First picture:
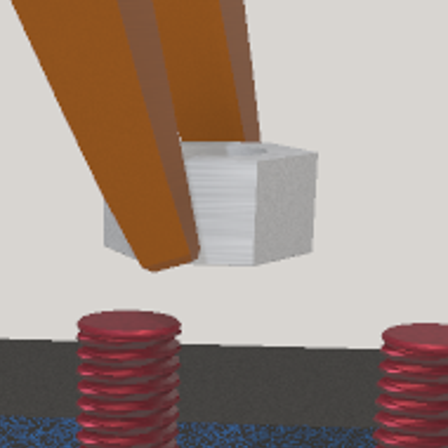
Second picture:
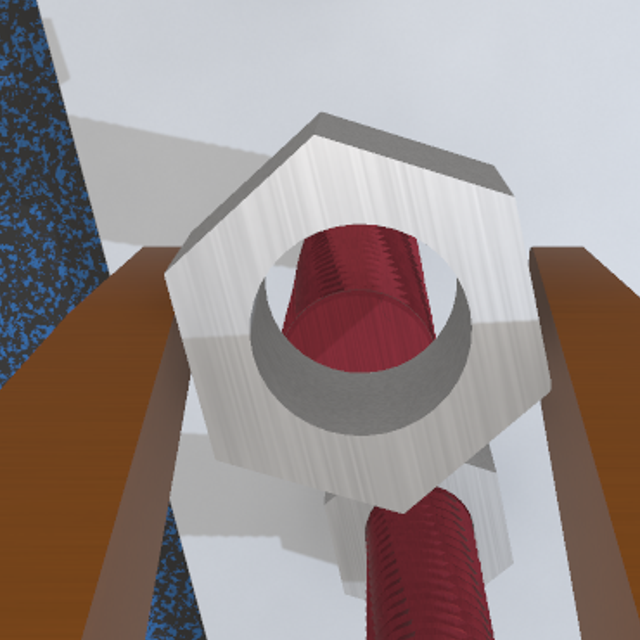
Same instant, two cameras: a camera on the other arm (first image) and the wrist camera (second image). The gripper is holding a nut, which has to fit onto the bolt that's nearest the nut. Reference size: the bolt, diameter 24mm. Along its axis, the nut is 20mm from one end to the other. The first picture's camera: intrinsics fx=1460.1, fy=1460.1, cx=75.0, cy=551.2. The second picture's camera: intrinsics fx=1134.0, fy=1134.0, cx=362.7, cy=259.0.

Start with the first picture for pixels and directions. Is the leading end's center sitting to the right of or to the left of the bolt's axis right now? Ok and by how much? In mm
Right, 16 mm
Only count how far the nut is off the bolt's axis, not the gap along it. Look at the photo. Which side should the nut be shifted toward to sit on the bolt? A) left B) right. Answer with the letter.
A
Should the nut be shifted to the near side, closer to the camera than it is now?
No
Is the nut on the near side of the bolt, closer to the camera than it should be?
Yes
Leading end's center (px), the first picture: (206, 249)
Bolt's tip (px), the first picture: (128, 320)
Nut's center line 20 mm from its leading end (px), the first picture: (209, 152)
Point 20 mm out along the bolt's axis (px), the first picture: (130, 228)
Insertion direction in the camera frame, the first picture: [0.00, 0.93, 0.36]
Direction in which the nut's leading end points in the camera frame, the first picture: [0.00, 0.93, 0.36]
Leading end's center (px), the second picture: (361, 282)
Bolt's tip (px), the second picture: (358, 368)
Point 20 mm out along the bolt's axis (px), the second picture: (357, 421)
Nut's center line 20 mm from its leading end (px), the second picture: (360, 331)
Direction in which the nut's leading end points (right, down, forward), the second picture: [0.00, -0.25, 0.97]
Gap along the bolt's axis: 17 mm
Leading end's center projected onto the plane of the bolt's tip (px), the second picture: (361, 250)
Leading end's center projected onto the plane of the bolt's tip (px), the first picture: (203, 327)
